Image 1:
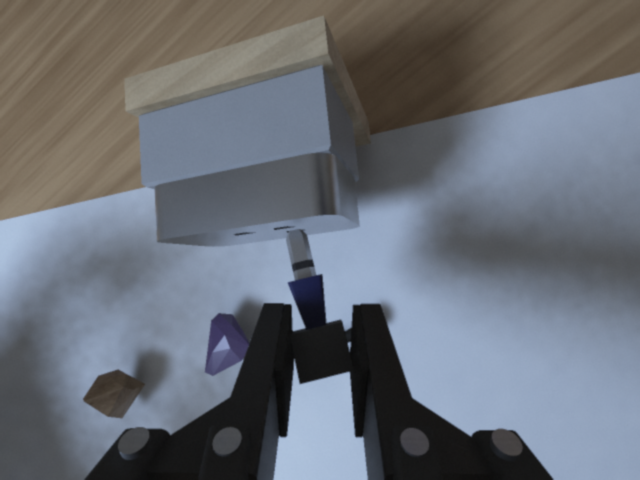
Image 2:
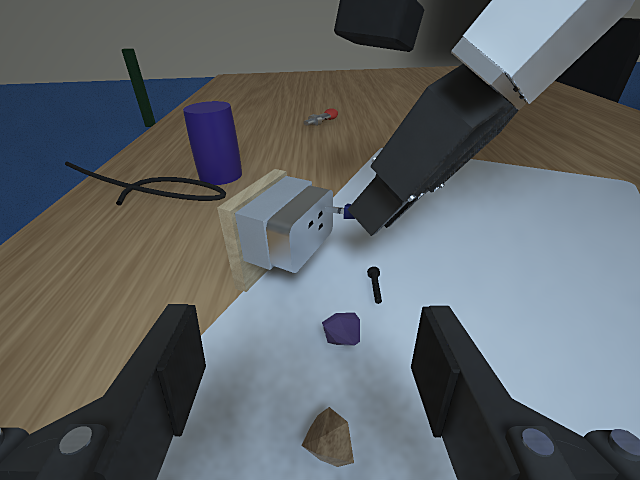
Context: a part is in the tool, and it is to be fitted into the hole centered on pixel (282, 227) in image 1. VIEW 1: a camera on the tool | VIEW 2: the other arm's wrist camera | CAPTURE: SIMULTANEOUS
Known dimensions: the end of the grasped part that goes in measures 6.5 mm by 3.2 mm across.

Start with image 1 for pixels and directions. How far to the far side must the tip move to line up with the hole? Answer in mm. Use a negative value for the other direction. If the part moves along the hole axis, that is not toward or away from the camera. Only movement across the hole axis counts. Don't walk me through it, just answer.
4.1

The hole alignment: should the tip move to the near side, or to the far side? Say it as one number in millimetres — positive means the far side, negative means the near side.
4.1

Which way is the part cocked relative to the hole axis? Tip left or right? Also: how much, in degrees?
left, 7°

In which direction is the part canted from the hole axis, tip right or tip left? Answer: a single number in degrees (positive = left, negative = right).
7

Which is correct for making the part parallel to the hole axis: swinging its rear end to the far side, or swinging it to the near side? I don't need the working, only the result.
far side

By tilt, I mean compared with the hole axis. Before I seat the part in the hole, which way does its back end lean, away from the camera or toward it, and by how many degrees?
Toward the camera, by 5 degrees.

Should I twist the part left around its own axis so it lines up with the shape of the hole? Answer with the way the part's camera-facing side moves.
yes
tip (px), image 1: [294, 230]
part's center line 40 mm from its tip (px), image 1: [326, 370]
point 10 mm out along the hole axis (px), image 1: [285, 260]
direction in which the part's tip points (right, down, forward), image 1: [-0.23, -0.96, 0.18]
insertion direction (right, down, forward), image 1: [-0.10, -0.99, 0.11]
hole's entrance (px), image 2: [320, 214]
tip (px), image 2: [325, 208]
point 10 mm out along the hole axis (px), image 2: [333, 217]
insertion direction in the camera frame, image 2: [-0.87, -0.25, 0.41]
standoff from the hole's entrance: 1.7 mm
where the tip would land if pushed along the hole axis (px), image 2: [323, 207]
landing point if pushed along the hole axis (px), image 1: [294, 224]

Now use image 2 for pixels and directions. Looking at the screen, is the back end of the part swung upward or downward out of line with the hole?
upward

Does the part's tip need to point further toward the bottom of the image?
No

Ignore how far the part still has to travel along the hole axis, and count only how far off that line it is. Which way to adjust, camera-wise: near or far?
Near.

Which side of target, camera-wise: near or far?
Far.
